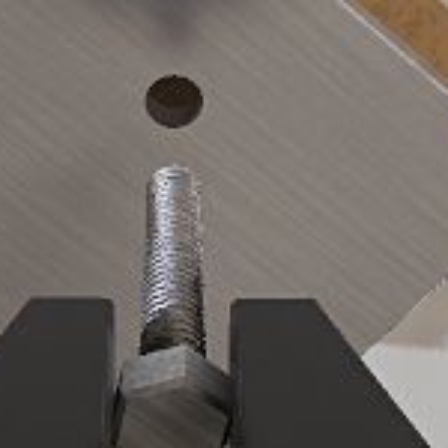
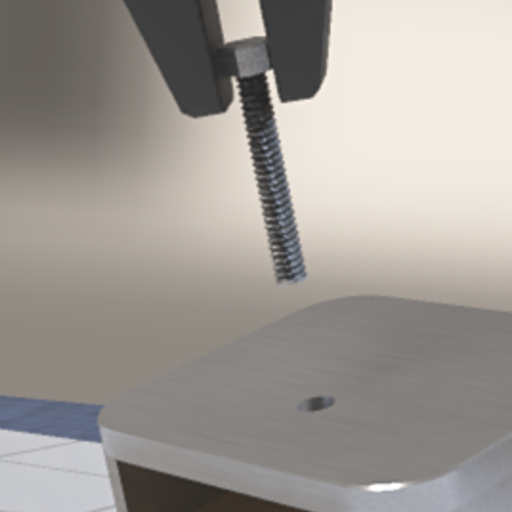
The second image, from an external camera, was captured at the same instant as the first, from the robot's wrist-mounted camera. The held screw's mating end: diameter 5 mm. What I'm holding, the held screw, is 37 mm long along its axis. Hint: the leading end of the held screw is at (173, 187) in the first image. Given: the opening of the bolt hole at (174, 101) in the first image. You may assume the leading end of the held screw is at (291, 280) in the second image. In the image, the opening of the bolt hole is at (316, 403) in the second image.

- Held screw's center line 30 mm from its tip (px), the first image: (172, 377)
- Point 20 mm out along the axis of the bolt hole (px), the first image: (173, 190)
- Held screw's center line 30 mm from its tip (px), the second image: (252, 85)
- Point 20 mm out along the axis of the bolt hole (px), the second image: (291, 278)
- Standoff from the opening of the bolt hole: 1.97 cm
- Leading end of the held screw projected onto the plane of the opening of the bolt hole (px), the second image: (316, 404)
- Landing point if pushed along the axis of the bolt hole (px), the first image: (173, 100)
